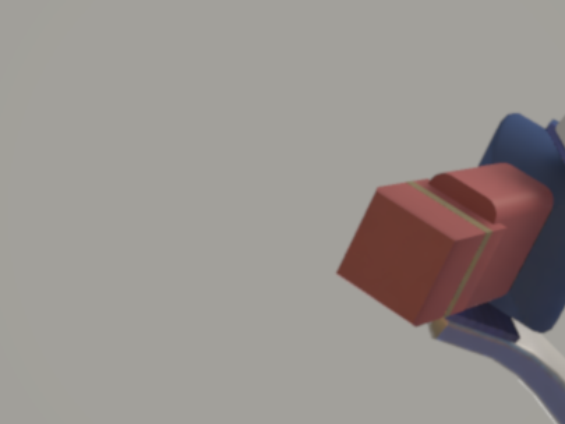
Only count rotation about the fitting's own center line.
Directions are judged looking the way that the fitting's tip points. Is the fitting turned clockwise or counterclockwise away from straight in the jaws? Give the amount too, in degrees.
13.4 deg clockwise
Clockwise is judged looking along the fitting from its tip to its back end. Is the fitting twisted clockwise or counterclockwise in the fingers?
counterclockwise
